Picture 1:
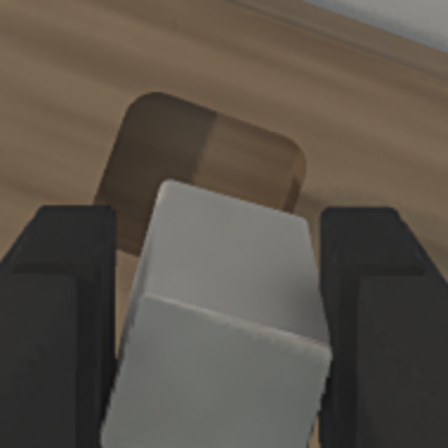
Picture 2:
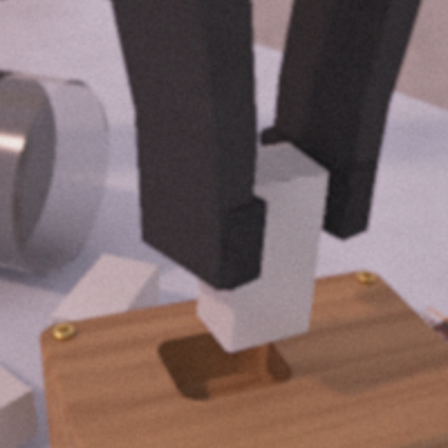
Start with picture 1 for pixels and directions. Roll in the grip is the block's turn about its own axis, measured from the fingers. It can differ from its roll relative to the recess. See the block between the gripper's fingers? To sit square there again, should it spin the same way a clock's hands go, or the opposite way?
It should spin the opposite way to a clock's hands, by 15°.
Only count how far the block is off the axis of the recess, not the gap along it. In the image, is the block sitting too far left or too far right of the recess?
Right
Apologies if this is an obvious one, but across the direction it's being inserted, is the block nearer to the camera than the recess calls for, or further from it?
further
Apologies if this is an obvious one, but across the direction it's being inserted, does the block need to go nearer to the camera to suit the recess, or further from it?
nearer
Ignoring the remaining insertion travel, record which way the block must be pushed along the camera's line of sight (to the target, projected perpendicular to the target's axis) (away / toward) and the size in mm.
Toward, 4 mm
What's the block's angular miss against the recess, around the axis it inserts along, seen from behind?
4 degrees counterclockwise
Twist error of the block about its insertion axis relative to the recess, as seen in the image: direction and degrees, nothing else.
counterclockwise 4°
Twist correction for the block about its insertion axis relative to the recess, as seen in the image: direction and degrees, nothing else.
clockwise 4°
